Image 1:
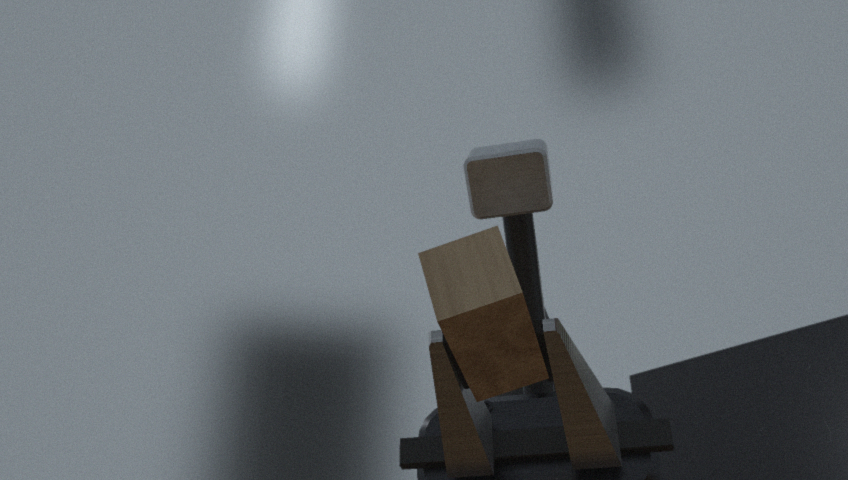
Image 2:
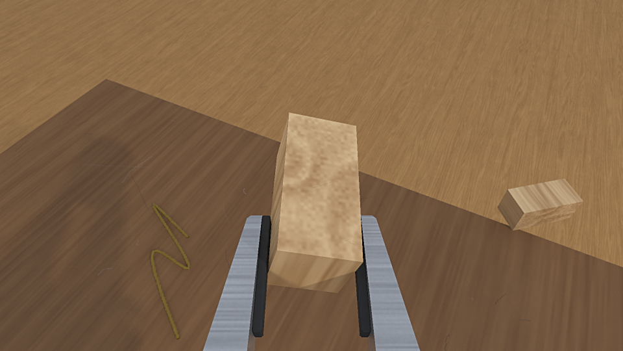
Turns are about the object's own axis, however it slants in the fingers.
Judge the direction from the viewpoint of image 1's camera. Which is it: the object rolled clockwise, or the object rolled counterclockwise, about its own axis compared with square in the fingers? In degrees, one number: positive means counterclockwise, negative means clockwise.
14

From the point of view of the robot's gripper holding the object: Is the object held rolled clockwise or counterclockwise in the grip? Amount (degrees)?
Clockwise, 14 degrees

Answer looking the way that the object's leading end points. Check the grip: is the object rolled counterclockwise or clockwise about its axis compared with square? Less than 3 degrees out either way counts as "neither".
Clockwise

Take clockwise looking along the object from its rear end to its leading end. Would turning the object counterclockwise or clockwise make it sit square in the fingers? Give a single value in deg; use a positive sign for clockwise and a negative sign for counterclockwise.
-14

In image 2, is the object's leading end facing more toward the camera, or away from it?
Away

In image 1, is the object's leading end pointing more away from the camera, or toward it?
Toward
